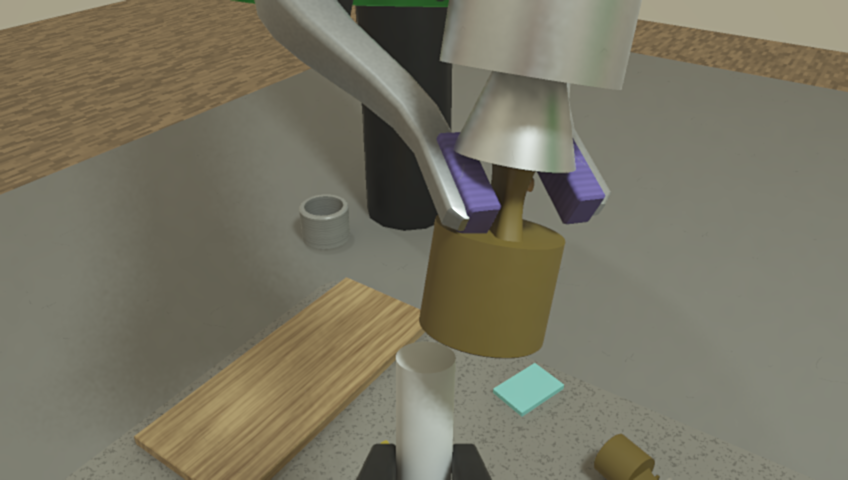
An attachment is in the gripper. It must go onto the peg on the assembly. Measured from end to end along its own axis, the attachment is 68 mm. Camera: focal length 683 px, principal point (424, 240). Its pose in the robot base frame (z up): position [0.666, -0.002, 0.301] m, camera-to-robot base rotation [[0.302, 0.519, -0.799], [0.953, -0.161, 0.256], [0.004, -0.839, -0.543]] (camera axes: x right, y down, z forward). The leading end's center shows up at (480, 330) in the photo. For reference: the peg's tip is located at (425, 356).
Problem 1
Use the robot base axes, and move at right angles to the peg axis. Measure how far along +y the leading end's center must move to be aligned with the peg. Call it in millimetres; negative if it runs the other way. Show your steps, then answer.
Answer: Move right ≈ -10.3 mm, along [0.36, 0.93, 0.00]
Move farther from the camera ≈ 3.5 mm, along [-0.92, 0.35, -0.19]
y: -10.3 × 0.93 + 3.5 × 0.35 = -8.4 mm
So: -8.4

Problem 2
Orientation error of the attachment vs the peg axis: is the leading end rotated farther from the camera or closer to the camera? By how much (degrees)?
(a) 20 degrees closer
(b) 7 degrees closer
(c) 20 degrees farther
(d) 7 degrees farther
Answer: b

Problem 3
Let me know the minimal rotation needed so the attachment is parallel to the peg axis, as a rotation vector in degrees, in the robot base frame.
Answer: [9, 3, 1]

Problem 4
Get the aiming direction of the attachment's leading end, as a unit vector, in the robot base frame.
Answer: [0.23, -0.23, -0.95]

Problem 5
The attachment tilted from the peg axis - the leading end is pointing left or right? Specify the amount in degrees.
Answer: Left, 8 degrees

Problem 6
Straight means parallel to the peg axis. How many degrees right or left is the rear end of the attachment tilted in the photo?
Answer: 8° right.

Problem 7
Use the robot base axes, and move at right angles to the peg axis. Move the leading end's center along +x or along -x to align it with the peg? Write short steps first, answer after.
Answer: Move right ≈ -10.3 mm, along [0.36, 0.93, 0.00]
Move farther from the camera ≈ 3.5 mm, along [-0.92, 0.35, -0.19]
x: -10.3 × 0.36 + 3.5 × -0.92 = -6.9 mm
So: -x

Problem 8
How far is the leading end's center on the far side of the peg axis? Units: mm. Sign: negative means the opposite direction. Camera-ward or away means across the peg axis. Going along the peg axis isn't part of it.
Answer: -3.5

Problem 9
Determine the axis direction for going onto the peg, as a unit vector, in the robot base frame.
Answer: [0.18, -0.07, -0.98]
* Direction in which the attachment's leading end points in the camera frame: [-0.15, 0.95, 0.27]
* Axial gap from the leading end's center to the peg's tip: 8.4 mm
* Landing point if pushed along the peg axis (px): (478, 369)
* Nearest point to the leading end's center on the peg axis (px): (426, 319)
